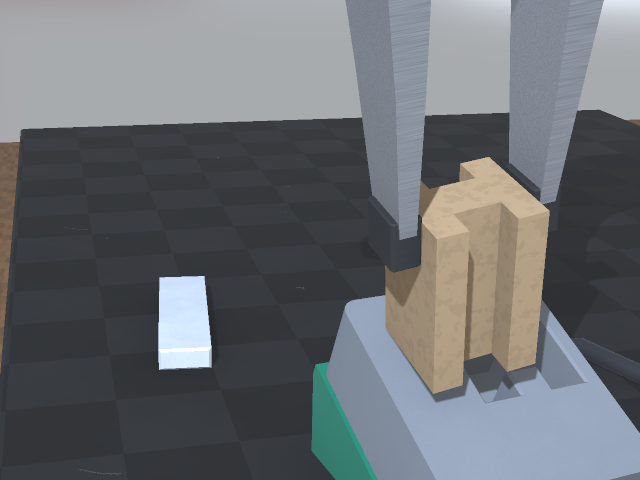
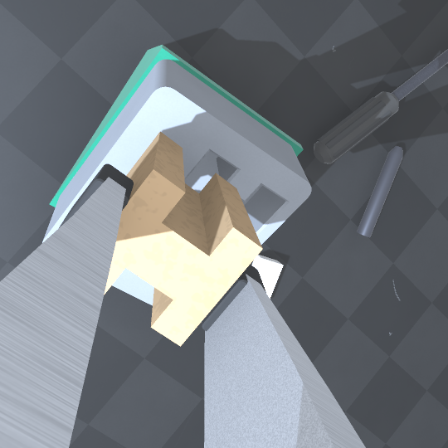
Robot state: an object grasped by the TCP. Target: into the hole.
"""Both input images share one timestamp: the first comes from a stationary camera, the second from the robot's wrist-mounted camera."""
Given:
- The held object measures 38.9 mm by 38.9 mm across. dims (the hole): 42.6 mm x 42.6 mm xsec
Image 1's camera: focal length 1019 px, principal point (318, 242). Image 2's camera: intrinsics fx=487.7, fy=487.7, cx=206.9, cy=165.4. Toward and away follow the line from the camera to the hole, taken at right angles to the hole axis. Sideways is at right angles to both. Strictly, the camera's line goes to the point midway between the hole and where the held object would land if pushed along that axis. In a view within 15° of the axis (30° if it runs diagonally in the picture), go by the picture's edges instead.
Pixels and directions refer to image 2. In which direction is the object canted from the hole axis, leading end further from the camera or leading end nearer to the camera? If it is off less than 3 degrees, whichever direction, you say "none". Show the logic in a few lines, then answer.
If it were straight, the object would be seen about 32° from end-on
It's seen about 17° from end-on
Its back end leans 32 - 17 = 15° nearer to the camera, so its leading end points further from the camera
=> further
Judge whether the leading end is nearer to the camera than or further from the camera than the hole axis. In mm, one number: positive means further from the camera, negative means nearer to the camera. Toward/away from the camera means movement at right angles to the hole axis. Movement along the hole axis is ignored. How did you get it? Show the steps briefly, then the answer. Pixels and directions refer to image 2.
Image 2: leading end at (169, 197), hole at (218, 212)
Image 1: leading end at (458, 345), hole at (508, 346)
Let g be the gap along the axis, d the offset away from image 2's camera, and s the offset to the right in image 2
s ≈ -20.0 mm
In image 2 it looks -8.9 mm out along the axis: 0.57 g + 0.82 d + 0.07 s = -8.9
In image 1 it looks -6.7 mm out along the axis: 0.74 g - 0.03 d + 0.67 s = -6.7
Solving: g = 8.4 mm, d = -15.0 mm
=> -15.0
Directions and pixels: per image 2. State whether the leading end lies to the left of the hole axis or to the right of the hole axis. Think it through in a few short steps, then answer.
Leading end at (169, 197), hole at (218, 212)
Gap along the axis ≈ 8.3 mm
Pushed straight in, it lands at (169, 186)
Its miss has a component of 46.5 px to the left
Scale that way ≈ 2.33 px/mm
Offset = 46.5 / 2.33 = 20.0 mm
=> left
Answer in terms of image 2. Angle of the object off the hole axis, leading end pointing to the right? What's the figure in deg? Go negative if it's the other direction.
-1
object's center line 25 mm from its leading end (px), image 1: (460, 287)
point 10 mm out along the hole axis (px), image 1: (516, 328)
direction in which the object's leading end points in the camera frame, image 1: [0.04, 0.84, 0.55]
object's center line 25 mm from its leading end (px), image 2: (169, 218)
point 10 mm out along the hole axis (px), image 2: (220, 225)
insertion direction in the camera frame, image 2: [-0.07, -0.48, 0.87]
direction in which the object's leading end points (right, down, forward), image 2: [-0.06, -0.24, 0.97]
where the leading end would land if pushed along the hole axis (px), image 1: (452, 361)
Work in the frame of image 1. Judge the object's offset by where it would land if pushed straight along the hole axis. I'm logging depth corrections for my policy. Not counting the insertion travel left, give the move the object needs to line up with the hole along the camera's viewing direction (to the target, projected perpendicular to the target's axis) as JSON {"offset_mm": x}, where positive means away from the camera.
{"offset_mm": 18.7}
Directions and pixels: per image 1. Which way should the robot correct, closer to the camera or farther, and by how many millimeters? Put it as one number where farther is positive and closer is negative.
+18.7 mm
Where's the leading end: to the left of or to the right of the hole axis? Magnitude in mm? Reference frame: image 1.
16.5 mm left
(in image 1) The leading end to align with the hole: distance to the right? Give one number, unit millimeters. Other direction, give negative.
16.5
